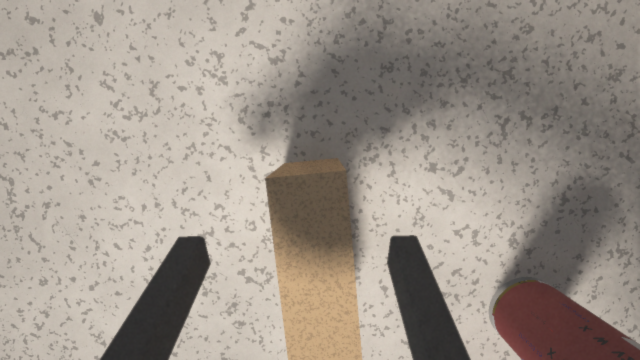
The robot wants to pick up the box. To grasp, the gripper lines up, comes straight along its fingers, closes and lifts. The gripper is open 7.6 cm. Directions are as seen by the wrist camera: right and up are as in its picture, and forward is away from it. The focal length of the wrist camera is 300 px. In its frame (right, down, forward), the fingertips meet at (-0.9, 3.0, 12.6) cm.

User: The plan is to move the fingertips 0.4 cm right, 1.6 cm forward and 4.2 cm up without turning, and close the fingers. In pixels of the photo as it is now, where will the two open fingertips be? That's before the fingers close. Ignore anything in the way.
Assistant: (228, 155) and (388, 154)

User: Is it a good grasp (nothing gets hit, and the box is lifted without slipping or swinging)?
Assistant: No.

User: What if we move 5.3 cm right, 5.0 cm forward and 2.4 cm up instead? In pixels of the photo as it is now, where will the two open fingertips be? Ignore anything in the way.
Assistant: (329, 191) and (459, 190)

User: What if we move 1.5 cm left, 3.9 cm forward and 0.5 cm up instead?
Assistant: (207, 225) and (345, 225)

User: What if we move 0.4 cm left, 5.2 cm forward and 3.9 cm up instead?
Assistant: (233, 165) and (361, 164)

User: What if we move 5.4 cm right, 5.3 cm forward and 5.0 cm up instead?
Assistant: (330, 146) and (457, 145)

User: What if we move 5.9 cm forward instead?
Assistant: (243, 228) and (366, 228)

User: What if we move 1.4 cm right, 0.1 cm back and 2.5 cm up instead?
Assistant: (239, 192) and (421, 191)

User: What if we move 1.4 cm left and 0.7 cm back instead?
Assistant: (166, 255) and (357, 254)
